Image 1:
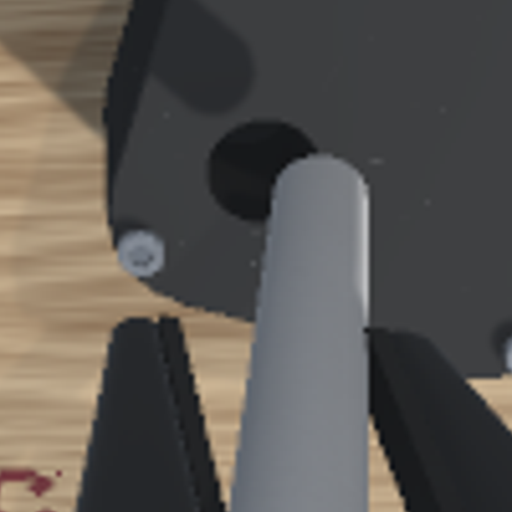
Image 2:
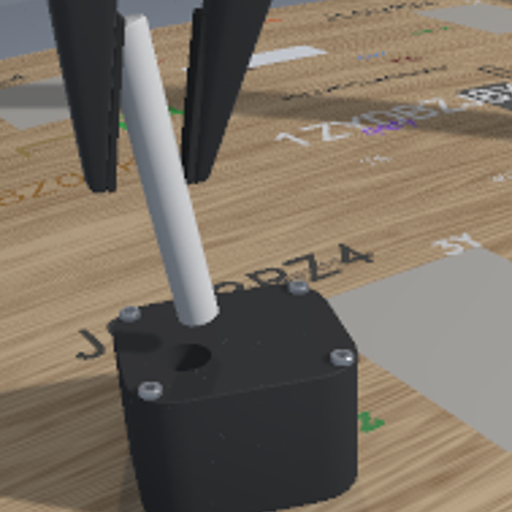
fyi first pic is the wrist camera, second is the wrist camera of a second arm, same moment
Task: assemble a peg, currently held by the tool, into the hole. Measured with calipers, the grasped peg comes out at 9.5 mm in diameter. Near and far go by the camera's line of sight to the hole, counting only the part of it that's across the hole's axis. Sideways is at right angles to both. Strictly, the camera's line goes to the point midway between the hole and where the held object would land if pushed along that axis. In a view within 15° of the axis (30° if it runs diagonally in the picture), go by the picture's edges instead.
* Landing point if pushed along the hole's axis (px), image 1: [309, 164]
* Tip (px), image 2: [199, 316]
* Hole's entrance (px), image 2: [185, 356]
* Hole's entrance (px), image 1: [263, 171]
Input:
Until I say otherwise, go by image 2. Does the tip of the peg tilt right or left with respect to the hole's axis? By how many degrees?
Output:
Right, 9 degrees
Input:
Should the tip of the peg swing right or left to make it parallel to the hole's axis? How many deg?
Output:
Left, 9 degrees
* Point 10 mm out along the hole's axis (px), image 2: [181, 319]
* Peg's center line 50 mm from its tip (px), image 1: [303, 431]
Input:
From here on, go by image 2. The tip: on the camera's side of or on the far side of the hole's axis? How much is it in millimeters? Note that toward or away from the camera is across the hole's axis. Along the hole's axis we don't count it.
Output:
Far side, 2.7 mm
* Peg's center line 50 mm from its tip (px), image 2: [147, 119]
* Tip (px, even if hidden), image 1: [320, 195]
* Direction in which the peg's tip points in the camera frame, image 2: [0.15, 0.80, 0.58]
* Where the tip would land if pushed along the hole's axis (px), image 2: [202, 349]
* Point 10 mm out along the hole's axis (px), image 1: [273, 206]
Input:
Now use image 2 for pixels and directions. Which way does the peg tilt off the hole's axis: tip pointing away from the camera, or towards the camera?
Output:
Away
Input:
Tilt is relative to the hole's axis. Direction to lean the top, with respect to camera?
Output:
Away from the camera.
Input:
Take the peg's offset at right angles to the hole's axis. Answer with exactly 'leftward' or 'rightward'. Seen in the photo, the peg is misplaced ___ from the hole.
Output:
rightward
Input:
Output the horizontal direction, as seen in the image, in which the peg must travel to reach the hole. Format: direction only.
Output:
left
